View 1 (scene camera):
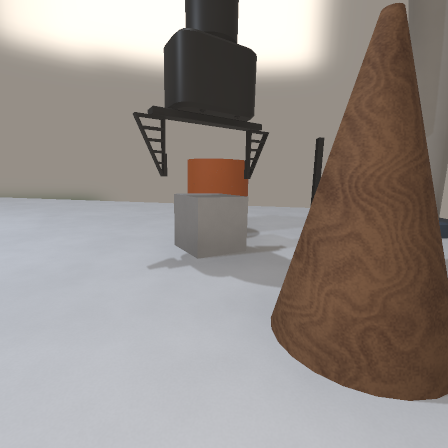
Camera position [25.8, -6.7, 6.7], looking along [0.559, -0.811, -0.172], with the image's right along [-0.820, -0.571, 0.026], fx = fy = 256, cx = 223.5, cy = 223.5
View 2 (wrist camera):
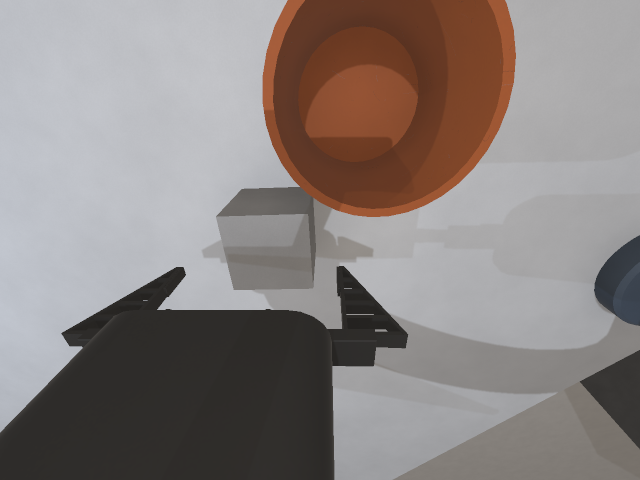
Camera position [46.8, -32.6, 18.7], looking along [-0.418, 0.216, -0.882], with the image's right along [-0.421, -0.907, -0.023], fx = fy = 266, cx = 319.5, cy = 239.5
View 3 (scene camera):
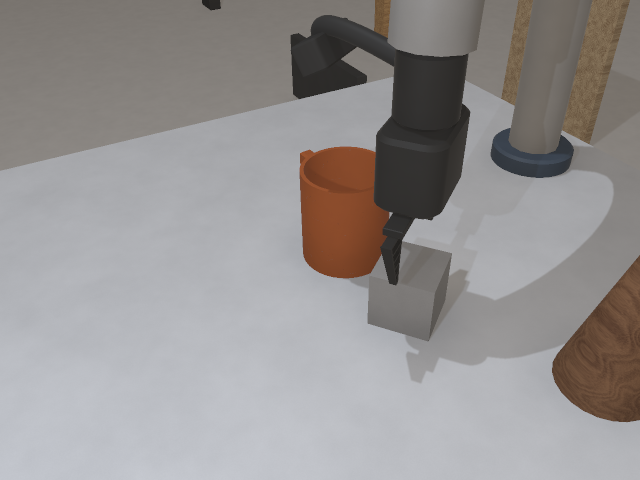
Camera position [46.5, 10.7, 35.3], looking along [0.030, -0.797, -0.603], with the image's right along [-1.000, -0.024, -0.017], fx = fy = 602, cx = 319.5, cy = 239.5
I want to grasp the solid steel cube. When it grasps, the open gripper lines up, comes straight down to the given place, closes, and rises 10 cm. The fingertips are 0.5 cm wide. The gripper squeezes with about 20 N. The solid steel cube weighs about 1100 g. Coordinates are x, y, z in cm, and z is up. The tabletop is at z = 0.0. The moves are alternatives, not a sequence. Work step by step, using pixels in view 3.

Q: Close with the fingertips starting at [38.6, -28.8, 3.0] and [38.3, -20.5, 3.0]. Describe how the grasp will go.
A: Open fingertips: [431, 262] and [450, 334]
Their height above the table: 3.0 cm
Way in: clear.
The fingers overlap it by 2.2 cm from their tips.
They meet a corner or a slope.
That's too steep for friction to hold.
Answer: It slips out as the fingers close.

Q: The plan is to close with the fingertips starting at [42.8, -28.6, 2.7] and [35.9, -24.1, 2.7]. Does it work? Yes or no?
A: Open fingertips: [381, 266] and [474, 303]
Their height above the table: 2.7 cm
Way in: clear.
The fingers overlap it by 2.4 cm from their tips.
Width at the pads: 5.1 cm
Once gripped, the pads press on it head-on.
Weight: about 1100 g
Center of mass: [409, 288], 1.0 cm horizontally from the middle of where it's gripped
The pads can hold that.
Answer: Yes
